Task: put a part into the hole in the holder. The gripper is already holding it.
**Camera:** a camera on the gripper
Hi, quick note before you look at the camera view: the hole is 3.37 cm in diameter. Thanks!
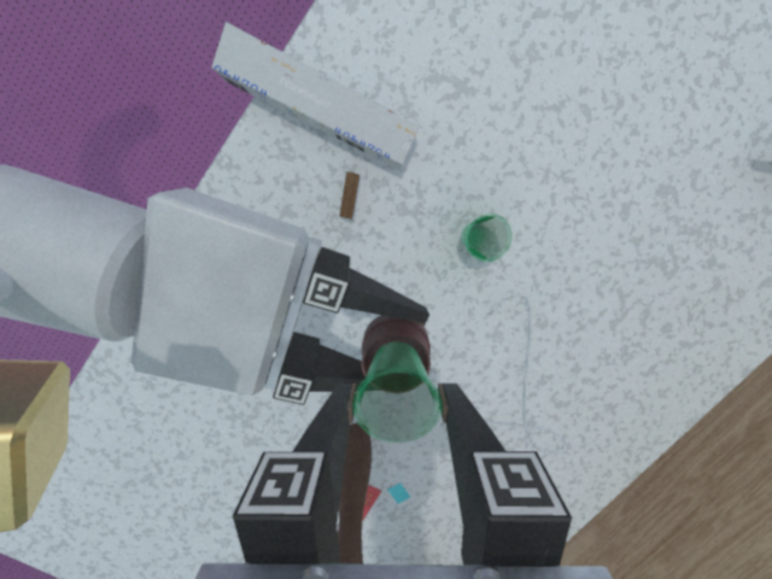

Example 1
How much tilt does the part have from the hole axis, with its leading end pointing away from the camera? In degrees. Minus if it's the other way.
0

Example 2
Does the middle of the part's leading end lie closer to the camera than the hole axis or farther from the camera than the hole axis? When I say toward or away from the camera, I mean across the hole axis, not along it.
Closer

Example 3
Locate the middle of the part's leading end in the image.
x=396, y=362

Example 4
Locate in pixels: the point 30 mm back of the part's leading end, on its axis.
x=397, y=403

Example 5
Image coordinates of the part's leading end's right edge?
x=419, y=362

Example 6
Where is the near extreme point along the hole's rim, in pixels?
x=395, y=335

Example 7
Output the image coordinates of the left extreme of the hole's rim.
x=363, y=365

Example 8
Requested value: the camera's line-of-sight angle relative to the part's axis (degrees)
33 degrees

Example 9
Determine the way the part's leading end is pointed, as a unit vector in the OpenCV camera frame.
[0.03, -0.33, 0.94]

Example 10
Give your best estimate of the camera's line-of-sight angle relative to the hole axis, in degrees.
33 degrees

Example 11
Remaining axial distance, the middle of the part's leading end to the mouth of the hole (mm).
4.9 mm

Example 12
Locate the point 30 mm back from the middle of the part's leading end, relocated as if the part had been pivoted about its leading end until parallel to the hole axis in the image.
x=397, y=403

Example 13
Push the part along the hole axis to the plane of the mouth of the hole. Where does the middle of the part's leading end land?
x=396, y=356
